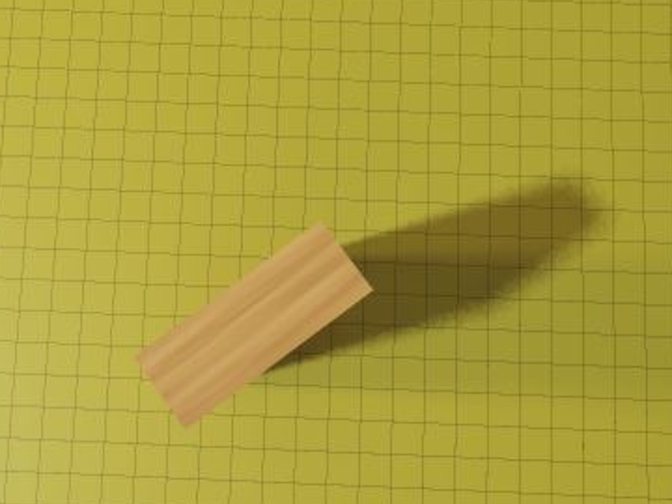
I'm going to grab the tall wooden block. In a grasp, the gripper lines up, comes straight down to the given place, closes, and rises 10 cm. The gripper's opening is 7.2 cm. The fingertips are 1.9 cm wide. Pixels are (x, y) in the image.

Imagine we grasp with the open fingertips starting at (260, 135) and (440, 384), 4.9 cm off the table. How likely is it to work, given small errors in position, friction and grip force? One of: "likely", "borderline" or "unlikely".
likely
